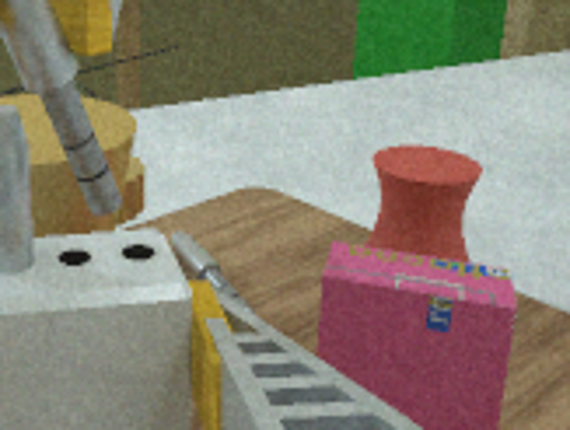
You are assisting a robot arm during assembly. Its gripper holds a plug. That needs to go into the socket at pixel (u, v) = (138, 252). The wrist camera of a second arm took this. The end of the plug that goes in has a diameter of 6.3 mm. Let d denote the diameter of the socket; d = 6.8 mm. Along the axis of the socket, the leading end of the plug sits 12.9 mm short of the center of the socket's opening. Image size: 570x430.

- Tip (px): (107, 207)
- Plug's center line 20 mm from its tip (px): (71, 123)
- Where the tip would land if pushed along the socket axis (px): (108, 269)
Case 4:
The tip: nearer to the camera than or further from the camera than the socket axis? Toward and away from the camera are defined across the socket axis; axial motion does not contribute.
Nearer
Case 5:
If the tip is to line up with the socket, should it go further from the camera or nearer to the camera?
Further
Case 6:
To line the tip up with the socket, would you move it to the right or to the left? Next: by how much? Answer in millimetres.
5.8 mm right
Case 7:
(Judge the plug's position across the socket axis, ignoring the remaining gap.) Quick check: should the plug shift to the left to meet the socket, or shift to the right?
It should shift to the right.
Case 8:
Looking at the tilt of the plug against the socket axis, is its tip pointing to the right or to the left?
Right
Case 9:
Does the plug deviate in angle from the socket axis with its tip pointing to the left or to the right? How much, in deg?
17° right
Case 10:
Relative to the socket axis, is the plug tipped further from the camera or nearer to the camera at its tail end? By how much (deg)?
16° nearer
